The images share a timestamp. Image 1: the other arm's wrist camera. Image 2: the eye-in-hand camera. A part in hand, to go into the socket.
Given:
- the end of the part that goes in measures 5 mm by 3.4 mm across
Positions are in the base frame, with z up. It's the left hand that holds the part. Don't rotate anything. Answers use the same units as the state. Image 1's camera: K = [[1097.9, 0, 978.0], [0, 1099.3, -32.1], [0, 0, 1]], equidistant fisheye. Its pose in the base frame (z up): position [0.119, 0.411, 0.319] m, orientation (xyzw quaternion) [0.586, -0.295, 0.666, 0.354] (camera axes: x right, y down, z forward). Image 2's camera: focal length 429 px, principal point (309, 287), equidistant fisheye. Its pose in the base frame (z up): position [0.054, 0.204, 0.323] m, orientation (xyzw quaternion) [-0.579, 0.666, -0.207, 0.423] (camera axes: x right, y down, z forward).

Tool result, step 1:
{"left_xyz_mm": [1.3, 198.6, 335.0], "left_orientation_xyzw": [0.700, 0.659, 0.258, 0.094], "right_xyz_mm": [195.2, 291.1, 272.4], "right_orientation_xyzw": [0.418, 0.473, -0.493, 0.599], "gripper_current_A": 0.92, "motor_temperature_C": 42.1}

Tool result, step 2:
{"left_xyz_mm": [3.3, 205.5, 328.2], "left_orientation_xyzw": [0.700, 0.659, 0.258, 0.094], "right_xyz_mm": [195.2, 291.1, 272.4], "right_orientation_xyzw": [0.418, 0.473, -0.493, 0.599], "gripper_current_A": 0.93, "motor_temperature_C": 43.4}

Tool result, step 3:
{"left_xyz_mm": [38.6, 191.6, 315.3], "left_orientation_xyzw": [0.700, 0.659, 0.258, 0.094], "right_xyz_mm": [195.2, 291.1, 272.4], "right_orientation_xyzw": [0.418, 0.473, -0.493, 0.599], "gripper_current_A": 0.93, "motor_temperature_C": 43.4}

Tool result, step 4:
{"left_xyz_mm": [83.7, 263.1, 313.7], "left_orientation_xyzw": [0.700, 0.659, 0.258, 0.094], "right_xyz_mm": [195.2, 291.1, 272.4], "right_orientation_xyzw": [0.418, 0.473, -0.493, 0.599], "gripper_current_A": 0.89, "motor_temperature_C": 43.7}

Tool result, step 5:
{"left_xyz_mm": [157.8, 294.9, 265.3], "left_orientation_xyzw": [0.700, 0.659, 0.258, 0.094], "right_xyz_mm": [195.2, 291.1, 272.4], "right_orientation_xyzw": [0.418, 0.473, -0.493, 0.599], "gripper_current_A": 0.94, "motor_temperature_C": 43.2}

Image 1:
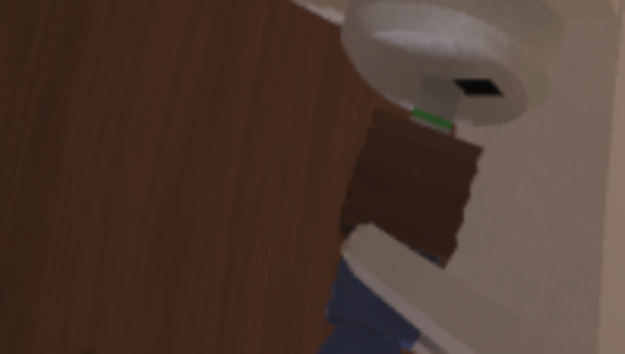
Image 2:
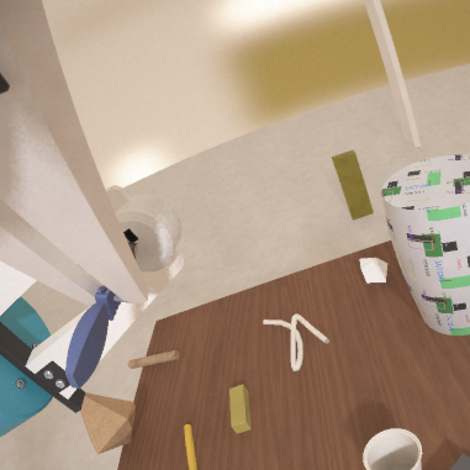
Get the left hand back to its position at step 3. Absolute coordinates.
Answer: [38.6, 191.6, 315.3]
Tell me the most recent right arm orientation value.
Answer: [0.418, 0.473, -0.493, 0.599]
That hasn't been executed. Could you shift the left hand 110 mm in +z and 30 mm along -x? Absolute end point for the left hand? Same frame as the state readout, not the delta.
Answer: [127.8, 294.9, 375.3]
